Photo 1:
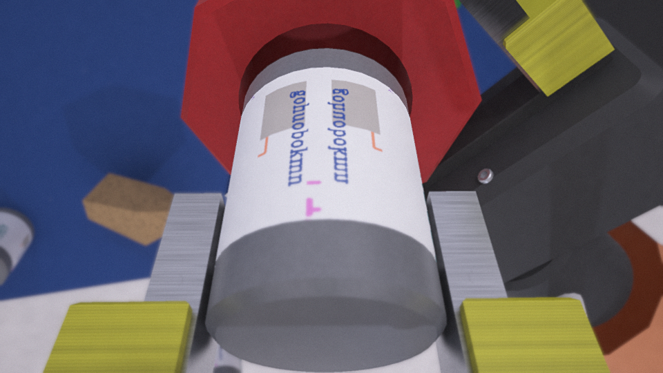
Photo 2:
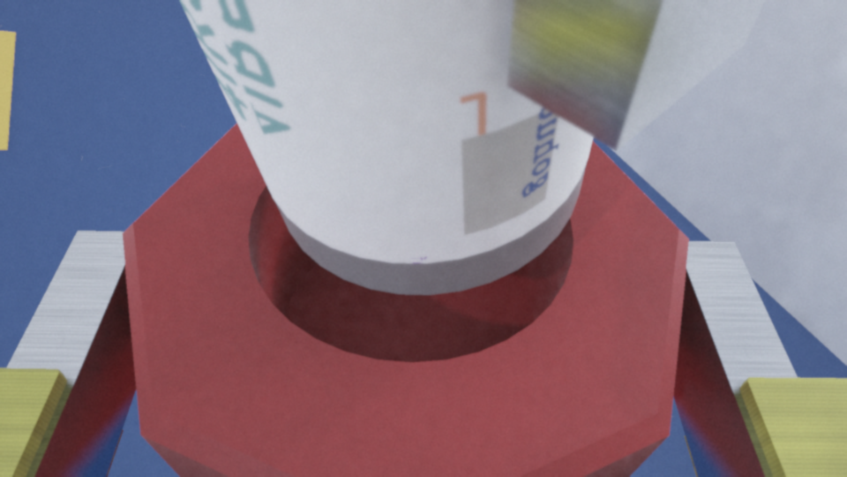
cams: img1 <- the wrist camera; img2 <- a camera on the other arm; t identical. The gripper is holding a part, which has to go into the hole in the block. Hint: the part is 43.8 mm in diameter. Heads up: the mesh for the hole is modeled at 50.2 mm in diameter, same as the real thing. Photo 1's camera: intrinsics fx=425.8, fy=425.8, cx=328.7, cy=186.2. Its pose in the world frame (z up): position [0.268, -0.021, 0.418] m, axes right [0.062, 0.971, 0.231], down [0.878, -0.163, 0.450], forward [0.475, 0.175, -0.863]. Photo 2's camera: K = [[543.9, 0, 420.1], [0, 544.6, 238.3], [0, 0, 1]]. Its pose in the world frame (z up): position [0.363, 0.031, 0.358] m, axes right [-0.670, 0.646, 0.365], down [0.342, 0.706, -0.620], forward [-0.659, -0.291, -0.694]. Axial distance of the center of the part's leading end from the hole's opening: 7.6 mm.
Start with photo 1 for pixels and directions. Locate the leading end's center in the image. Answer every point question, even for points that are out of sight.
(325, 114)

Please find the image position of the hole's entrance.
(325, 108)

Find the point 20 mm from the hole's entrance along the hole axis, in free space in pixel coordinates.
(326, 151)

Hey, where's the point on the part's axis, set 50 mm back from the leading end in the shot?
(326, 284)

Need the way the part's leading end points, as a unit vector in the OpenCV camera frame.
[-0.01, -0.78, 0.62]

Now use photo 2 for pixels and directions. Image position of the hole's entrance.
(412, 218)

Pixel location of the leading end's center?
(427, 173)

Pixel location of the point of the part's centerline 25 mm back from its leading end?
(411, 21)

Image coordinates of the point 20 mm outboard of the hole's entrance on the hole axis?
(414, 111)

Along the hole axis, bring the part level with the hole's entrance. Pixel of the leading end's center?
(426, 208)

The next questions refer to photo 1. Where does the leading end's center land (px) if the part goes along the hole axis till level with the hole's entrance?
(325, 99)

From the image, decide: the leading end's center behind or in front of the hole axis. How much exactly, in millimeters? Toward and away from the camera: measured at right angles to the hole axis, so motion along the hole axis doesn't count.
In front, 3 mm

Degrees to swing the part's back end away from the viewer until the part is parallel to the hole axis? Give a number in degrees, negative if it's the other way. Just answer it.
-8

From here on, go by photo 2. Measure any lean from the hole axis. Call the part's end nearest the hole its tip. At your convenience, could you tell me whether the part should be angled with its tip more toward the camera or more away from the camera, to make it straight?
Toward
